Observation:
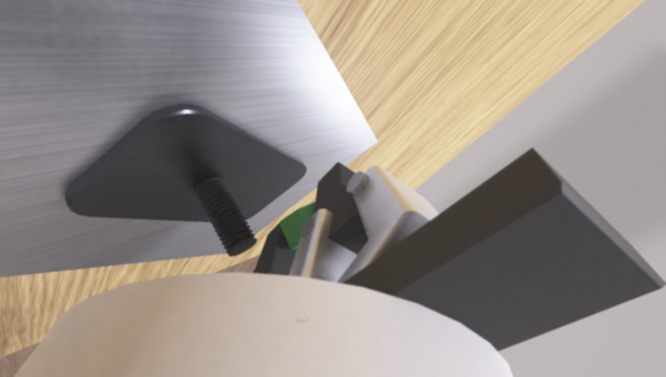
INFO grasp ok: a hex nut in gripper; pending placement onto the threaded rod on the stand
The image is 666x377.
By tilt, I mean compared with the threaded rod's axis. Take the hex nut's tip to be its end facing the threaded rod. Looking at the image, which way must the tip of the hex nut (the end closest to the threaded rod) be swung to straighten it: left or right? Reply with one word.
left

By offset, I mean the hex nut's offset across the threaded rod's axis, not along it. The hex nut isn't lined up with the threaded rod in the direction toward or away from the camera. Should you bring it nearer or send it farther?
Farther

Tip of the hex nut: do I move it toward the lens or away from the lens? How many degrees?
Away from the lens, 8°

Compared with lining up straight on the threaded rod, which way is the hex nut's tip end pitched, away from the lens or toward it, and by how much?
Toward the lens, 8°

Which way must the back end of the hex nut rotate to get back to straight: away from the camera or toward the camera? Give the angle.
Toward the camera, 8°

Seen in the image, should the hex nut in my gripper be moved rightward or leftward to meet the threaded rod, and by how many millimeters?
Leftward, 22 mm
